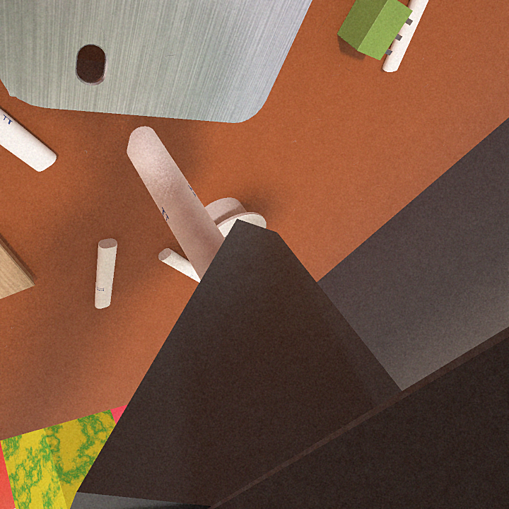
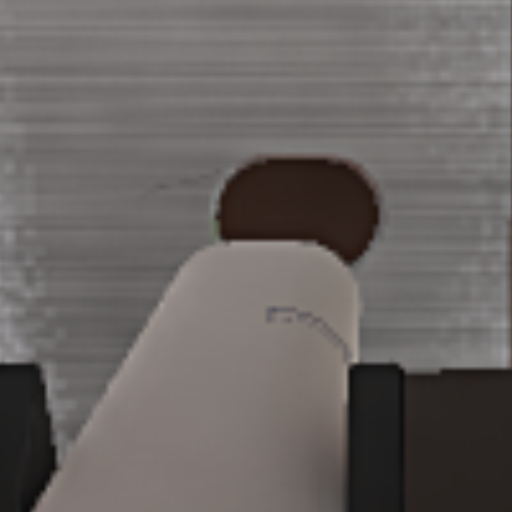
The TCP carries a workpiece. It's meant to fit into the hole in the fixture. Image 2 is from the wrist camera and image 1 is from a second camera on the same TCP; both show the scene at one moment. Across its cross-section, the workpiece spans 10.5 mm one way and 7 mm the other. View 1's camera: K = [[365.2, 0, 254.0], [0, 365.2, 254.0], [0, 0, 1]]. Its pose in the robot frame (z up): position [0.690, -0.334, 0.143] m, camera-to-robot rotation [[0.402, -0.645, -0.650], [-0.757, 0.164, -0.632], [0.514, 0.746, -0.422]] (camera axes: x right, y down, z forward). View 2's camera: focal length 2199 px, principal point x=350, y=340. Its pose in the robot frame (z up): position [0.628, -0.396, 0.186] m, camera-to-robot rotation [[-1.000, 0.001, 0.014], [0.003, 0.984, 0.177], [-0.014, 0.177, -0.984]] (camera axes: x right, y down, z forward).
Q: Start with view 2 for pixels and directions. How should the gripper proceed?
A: It's lined up and straight, so guide it straight in.
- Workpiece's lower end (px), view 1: x=141, y=143
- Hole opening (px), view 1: x=92, y=65
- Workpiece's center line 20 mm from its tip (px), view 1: x=173, y=195
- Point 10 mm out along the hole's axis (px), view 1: x=103, y=83
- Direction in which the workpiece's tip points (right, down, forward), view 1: [-0.51, -0.75, 0.42]
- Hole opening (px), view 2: x=297, y=217
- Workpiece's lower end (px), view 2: x=265, y=303
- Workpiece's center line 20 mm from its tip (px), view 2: x=243, y=372
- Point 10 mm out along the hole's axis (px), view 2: x=291, y=234
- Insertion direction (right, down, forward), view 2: [0.01, -0.18, 0.98]
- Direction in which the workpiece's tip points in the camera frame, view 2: [0.01, -0.18, 0.98]
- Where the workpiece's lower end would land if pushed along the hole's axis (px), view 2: x=293, y=217
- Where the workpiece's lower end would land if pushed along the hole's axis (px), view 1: x=92, y=64
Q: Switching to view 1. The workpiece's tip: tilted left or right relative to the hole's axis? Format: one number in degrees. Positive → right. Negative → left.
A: 0
